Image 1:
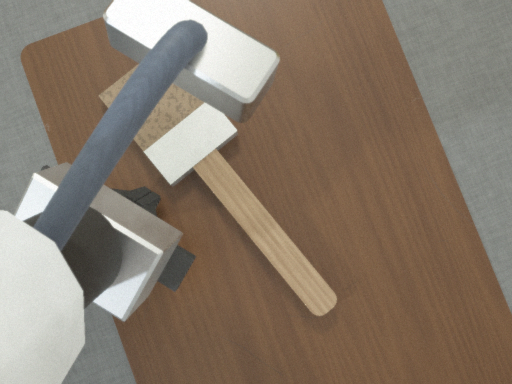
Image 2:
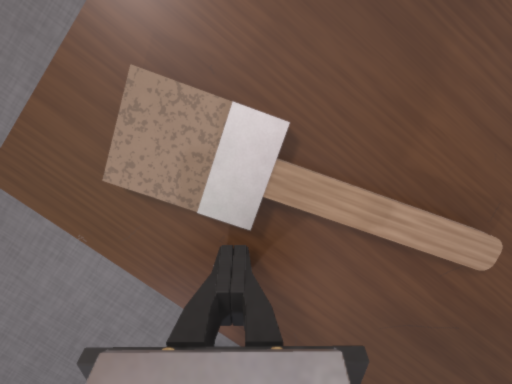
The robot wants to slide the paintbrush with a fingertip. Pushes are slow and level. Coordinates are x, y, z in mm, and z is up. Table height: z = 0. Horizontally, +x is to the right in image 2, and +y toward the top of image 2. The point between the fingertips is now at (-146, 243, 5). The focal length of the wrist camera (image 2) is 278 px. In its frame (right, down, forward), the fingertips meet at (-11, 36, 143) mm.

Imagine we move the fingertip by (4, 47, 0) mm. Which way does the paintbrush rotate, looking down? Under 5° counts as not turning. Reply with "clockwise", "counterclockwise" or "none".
clockwise

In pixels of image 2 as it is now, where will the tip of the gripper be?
(242, 169)

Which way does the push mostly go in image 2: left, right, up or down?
up

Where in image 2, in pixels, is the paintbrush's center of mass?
(271, 177)

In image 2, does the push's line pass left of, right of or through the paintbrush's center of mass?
Left of it

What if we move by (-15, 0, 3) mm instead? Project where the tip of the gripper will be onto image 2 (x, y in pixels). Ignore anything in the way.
(203, 264)

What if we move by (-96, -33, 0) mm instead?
(57, 318)
